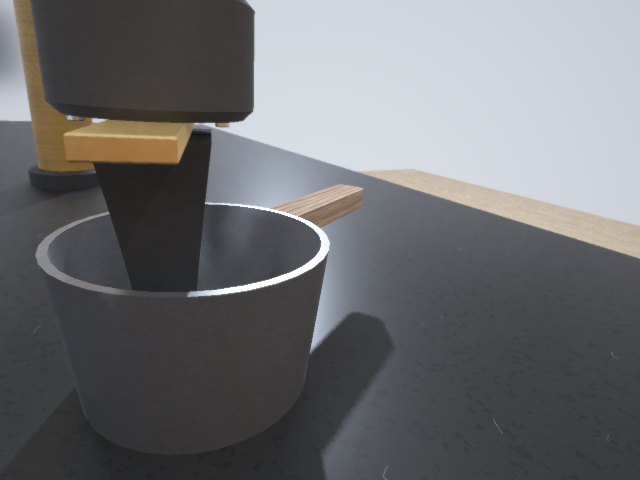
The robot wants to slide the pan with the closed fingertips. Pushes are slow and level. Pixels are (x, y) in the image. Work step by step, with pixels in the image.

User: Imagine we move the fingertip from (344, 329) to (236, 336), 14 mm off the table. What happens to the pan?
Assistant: Center of mass: (209, 311)
The line of the push goes through the center of mass.
That leaves almost no lever to turn it.
Answer: It slides along with almost no turn.
